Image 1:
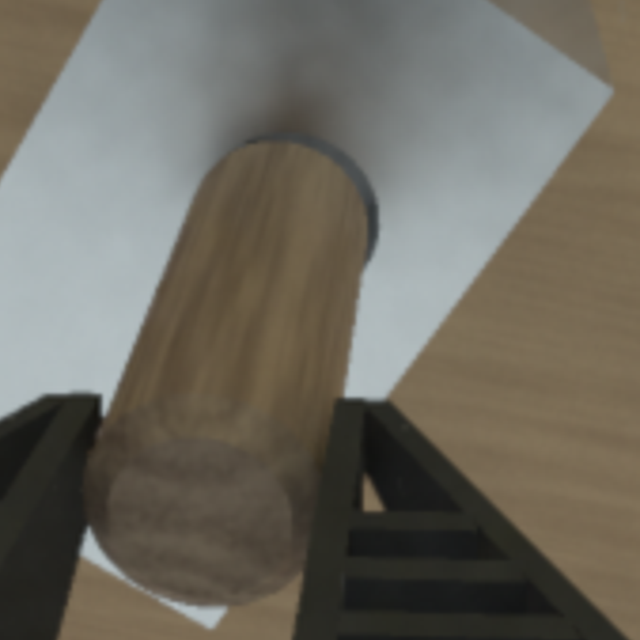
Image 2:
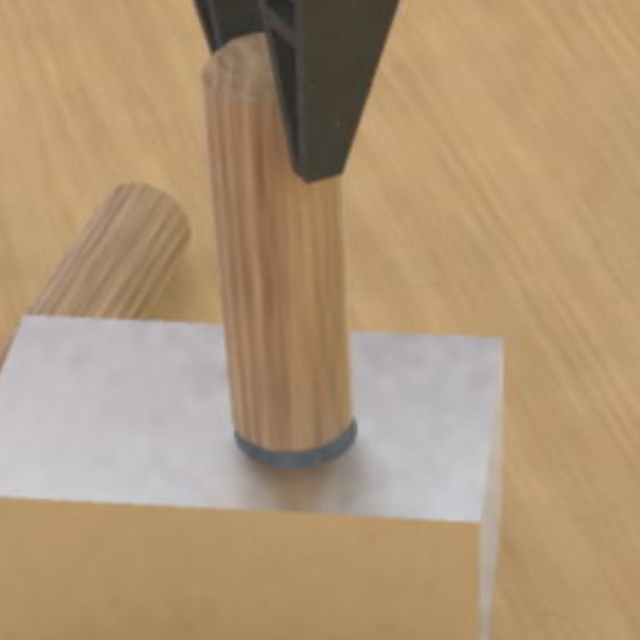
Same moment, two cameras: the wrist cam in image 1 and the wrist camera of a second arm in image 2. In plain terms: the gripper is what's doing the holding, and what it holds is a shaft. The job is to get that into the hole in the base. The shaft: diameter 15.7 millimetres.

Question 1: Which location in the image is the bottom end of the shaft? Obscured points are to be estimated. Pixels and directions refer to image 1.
(280, 221)

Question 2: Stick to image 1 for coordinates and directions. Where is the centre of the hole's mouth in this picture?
(289, 221)

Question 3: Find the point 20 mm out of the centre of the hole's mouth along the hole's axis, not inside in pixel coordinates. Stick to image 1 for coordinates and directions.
(269, 309)

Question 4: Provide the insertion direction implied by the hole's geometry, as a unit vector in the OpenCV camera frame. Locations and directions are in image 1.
[0.05, -0.54, 0.84]

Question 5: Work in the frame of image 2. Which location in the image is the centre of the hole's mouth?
(296, 430)

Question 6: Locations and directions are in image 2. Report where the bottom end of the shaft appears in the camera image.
(293, 426)

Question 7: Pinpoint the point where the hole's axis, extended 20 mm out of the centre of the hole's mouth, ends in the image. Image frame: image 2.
(288, 301)

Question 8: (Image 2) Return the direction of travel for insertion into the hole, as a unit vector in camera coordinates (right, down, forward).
[0.00, 0.78, 0.63]

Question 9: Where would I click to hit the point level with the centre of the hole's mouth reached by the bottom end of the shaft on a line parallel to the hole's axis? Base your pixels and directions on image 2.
(293, 427)

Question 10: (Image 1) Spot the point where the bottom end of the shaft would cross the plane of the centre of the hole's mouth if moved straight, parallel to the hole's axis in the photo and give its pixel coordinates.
(280, 220)

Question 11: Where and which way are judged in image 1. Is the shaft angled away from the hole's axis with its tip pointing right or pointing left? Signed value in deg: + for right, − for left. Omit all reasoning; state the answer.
0.6
